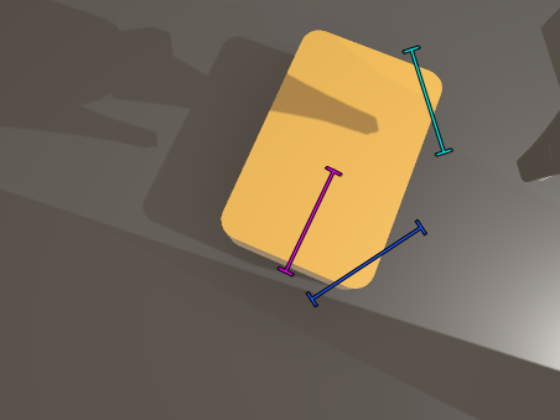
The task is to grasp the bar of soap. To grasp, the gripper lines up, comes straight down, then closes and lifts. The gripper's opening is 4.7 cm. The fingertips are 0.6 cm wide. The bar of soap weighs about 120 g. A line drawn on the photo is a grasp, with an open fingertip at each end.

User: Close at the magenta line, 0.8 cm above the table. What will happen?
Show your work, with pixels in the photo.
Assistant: Open fingertips: [285, 271] and [333, 171]
Way in: a finger hits the bar of soap at [347, 160].
Answer: A finger hits the bar of soap on the way in.
